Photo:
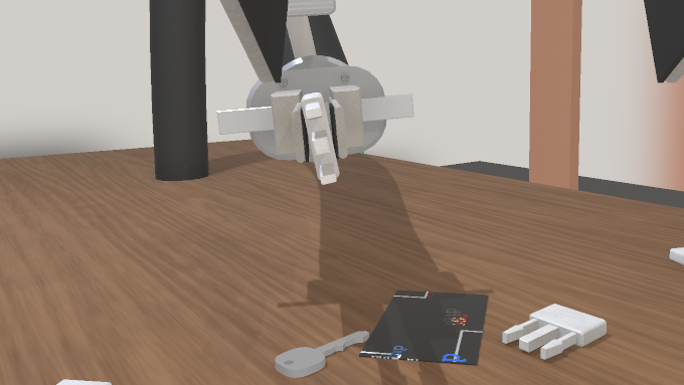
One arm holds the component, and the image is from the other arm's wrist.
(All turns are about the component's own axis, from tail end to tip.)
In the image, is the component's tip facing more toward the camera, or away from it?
Toward

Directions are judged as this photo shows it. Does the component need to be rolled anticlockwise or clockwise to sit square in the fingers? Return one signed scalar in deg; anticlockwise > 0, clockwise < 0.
-7

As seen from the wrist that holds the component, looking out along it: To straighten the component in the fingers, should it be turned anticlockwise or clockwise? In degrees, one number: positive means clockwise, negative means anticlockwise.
-7

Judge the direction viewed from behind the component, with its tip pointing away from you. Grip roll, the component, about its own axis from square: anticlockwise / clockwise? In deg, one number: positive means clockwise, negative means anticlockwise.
+7
